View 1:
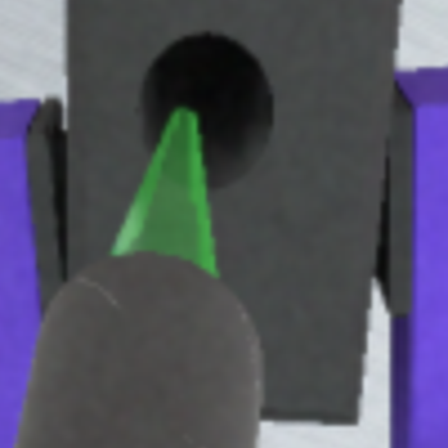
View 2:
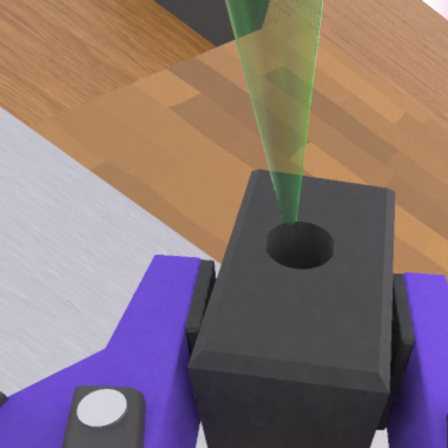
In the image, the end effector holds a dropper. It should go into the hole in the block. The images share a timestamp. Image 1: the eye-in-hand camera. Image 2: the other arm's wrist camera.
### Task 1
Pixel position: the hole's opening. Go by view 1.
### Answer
(205, 113)
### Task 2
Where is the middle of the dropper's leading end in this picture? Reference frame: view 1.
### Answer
(183, 124)
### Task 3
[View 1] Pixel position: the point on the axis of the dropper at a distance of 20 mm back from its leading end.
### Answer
(164, 259)
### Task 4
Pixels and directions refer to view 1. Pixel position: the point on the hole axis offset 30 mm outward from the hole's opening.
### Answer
(205, 234)
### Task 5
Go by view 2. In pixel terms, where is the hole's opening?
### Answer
(300, 244)
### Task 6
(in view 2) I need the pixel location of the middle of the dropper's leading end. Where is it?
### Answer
(289, 219)
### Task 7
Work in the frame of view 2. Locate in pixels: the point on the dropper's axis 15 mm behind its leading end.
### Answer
(283, 124)
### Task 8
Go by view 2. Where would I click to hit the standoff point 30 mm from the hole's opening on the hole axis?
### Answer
(313, 1)
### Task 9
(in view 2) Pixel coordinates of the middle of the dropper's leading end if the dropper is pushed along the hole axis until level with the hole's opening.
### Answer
(288, 242)
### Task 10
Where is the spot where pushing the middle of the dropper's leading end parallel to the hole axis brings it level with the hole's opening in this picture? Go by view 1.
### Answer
(183, 110)
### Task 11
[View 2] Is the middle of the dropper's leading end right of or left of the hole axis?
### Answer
Left
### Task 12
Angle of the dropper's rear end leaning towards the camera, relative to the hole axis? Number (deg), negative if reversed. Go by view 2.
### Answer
10
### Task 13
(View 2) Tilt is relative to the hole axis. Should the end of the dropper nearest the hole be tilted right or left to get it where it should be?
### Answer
left
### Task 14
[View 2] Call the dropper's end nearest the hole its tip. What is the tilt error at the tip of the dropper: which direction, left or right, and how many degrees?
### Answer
Right, 4°
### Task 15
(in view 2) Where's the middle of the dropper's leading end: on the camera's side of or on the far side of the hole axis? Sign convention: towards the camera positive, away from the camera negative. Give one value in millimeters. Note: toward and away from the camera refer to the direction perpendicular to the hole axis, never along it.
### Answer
-0.3
